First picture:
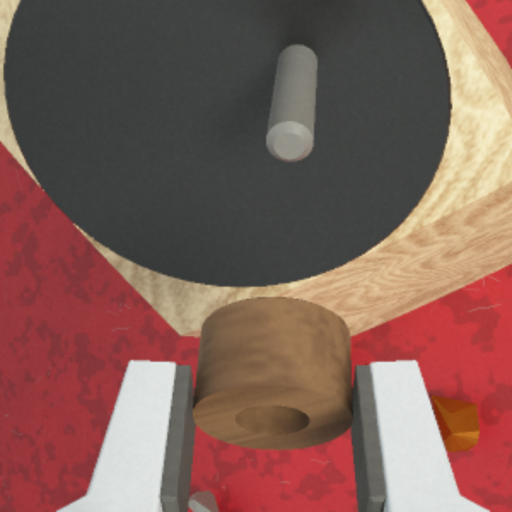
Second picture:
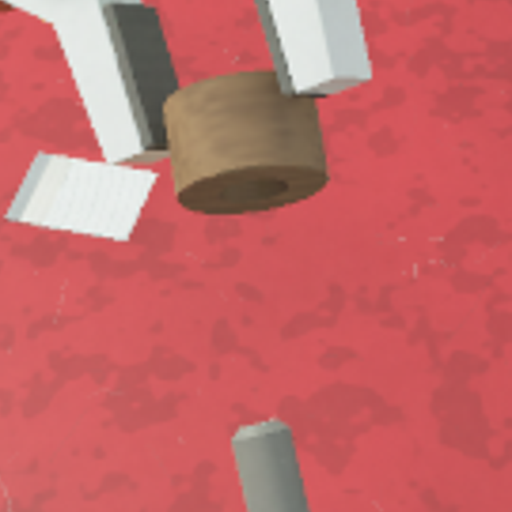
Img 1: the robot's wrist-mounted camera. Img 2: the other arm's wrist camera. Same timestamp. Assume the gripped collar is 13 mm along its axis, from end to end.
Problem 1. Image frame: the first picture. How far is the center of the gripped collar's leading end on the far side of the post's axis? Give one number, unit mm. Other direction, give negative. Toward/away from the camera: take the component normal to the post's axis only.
+12.8

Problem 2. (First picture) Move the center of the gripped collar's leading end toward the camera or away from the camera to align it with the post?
toward

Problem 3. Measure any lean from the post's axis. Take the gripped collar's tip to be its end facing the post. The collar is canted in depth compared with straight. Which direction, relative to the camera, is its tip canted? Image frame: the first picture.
Toward the camera

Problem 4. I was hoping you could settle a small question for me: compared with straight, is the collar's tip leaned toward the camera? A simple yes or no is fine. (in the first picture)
Yes

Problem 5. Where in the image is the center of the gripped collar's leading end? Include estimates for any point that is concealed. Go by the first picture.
(275, 335)

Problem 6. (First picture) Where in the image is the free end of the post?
(289, 146)

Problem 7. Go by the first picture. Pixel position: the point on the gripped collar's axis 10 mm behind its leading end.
(273, 397)

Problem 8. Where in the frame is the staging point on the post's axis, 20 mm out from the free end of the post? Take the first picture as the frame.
(281, 219)

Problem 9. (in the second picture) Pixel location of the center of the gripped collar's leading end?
(253, 191)

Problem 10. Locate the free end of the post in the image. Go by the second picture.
(258, 423)

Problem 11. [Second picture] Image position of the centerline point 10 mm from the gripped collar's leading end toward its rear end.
(242, 122)

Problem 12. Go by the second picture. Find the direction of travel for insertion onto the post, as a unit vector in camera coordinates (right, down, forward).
[0.23, 0.97, -0.04]

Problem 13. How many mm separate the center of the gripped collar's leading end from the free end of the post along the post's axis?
30.7 mm

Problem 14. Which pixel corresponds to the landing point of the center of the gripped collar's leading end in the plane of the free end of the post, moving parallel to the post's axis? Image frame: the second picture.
(304, 410)

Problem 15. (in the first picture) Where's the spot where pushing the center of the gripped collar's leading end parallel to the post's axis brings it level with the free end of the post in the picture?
(287, 208)
